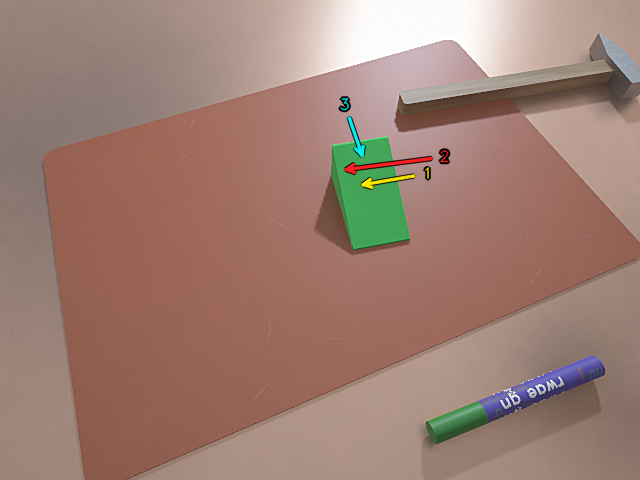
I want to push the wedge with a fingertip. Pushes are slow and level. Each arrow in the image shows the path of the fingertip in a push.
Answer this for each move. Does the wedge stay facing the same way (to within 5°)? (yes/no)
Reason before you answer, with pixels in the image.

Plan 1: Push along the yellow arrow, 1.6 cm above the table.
Center of mass: [366, 185]
Path: [413, 176] to [363, 184]
The line of the push goes through the center of mass.
That leaves almost no lever to turn it.
Answer: yes
